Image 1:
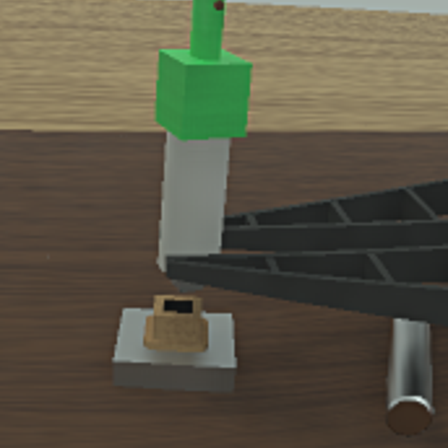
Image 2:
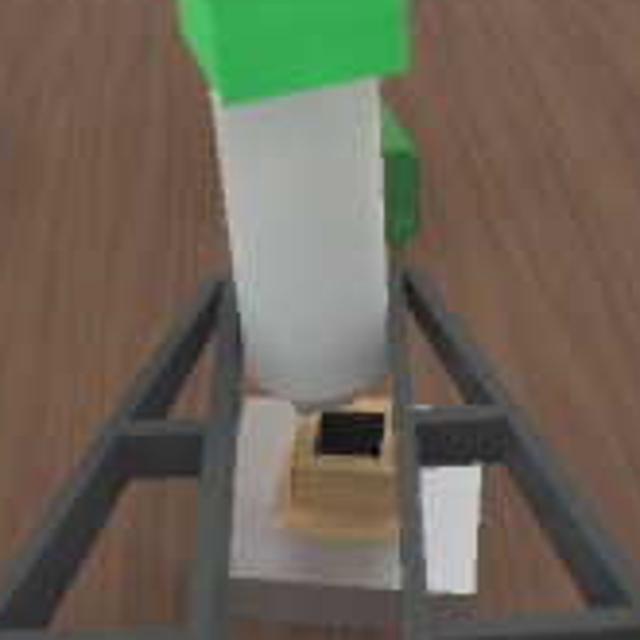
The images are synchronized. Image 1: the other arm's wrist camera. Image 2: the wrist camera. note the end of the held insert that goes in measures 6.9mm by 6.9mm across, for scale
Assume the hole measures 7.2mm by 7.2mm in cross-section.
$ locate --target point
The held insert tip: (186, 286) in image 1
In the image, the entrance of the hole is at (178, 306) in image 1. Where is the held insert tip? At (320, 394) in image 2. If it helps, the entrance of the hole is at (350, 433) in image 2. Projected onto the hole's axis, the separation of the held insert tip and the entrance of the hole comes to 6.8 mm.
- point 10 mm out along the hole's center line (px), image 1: (180, 269)
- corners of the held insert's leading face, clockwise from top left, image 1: (172, 282), (192, 280), (201, 289), (180, 292)
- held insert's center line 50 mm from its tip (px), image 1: (202, 83)
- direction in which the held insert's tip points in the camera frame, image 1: [-0.07, 0.97, 0.22]
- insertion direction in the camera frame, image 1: [-0.05, 0.98, 0.19]
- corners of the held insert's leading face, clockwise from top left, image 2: (288, 385), (337, 373), (352, 404), (303, 417)
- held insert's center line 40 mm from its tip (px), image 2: (289, 45)
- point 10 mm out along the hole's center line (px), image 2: (348, 362)
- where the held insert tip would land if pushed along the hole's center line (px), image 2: (322, 442)
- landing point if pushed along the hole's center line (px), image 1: (184, 311)

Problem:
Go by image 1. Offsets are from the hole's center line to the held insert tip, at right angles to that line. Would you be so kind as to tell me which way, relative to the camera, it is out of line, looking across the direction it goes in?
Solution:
Toward the camera

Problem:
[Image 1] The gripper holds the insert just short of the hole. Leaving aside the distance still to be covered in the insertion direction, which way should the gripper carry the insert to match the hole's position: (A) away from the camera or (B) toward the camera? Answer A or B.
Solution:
A

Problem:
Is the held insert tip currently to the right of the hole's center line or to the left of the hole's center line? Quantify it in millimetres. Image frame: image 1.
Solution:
right, 1.7 mm

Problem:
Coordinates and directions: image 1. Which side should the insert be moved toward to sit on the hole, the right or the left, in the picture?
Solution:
left

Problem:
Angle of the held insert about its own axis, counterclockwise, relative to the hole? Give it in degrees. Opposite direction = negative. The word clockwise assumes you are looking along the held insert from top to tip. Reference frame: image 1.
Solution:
24

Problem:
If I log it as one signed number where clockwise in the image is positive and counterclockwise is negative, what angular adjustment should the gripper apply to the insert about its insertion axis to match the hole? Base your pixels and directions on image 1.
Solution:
24°

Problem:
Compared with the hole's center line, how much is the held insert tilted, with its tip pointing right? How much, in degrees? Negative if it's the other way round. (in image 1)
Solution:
-1

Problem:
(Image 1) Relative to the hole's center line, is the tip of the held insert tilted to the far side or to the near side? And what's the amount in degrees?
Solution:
far side, 2 degrees

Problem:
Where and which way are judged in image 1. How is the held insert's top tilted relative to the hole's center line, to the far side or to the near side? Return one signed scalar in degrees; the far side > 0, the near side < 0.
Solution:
-2

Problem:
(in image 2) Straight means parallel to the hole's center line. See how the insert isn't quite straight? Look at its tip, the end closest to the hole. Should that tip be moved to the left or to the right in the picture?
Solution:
Left
